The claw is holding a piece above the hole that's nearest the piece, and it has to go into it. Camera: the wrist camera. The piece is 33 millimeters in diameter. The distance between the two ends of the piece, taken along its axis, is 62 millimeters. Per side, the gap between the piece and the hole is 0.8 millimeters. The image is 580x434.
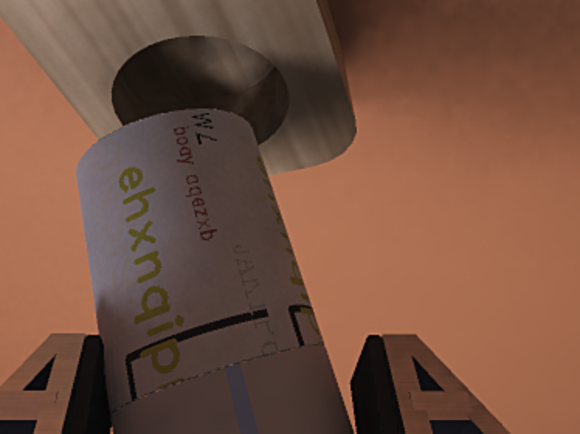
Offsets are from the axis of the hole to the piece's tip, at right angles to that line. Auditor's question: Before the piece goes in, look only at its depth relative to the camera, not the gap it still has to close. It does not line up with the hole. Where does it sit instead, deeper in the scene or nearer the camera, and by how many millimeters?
Deeper in the scene, 3.2 mm
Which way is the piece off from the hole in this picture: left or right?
left
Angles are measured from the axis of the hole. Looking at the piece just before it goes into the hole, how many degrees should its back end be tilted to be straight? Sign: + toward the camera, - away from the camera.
+12°
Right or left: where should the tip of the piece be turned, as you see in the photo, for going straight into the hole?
right
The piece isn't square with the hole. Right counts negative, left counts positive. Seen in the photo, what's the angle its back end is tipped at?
-17°
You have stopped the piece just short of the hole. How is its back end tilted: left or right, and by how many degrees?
Right, 17°
